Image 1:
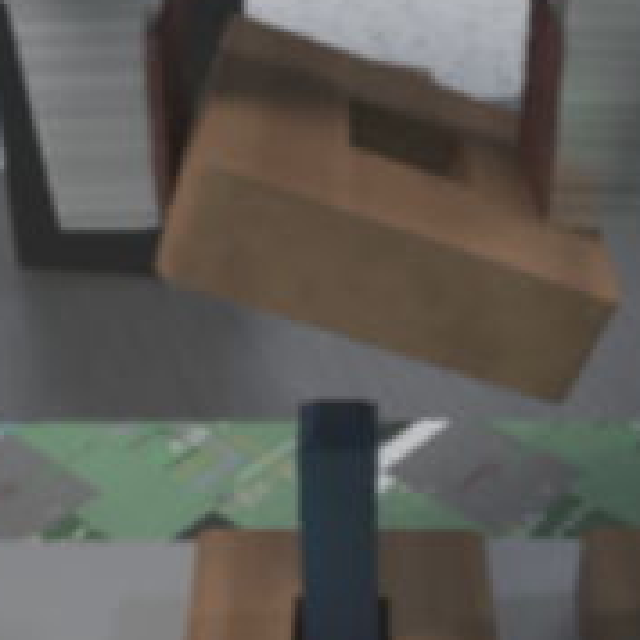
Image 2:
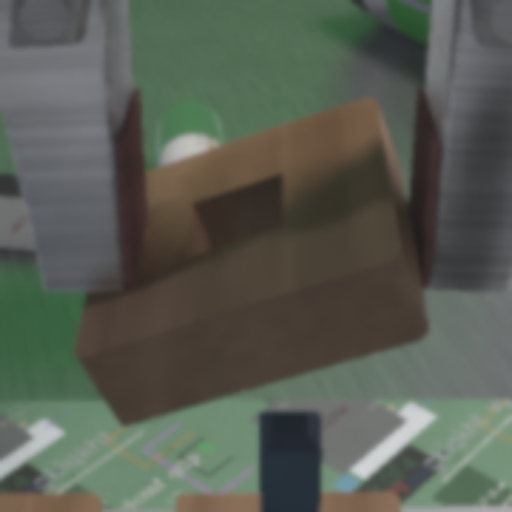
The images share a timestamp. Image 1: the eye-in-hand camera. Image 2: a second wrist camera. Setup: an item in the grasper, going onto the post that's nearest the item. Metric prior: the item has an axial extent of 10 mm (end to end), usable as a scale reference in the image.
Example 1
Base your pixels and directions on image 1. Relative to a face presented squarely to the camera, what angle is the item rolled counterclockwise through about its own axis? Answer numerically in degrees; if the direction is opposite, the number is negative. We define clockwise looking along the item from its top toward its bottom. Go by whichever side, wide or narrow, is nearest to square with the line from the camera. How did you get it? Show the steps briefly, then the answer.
Across its bottom, its midline runs from (177, 181) to (542, 303)
Square to the camera, that would run from (184, 166) to (543, 321)
So it's rolled about 11° counterclockwise
Final answer: 11
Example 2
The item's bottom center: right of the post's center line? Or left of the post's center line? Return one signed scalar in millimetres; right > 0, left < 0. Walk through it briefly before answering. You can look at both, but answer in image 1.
Bottom at (364, 242), post at (337, 412)
Gap along the axis ≈ 19.5 mm
Pushed straight on, it lands at (363, 420)
Its miss has a component of 26.2 px right
Scale that way ≈ 10.35 px/mm
Offset = 26.2 / 10.35 = 2.5 mm
Final answer: 2.5
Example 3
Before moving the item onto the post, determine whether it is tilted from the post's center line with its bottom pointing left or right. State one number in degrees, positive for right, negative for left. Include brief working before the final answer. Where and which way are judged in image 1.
Bottom at (364, 242)
10 mm back along its center line: (407, 145)
If it were straight, that would be at (365, 140)
The difference has a component of 42.1 px right
At about 11.82 px/mm, that's 42.1 / 11.82 = 3.6 mm
Its top leans asin(3.6 / 10) = 21° that way, so its bottom points left
Final answer: -21
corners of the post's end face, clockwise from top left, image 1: (316, 399), (359, 399), (359, 425), (315, 425)
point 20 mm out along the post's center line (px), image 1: (336, 230)
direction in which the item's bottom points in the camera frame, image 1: [-0.39, 0.75, 0.53]
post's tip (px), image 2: (290, 421)
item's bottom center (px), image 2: (269, 286)
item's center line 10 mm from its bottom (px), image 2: (236, 217)
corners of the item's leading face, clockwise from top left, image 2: (145, 247), (400, 165), (432, 339), (117, 431)
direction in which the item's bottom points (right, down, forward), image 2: [0.31, 0.64, 0.70]
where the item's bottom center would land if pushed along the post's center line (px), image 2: (270, 414)
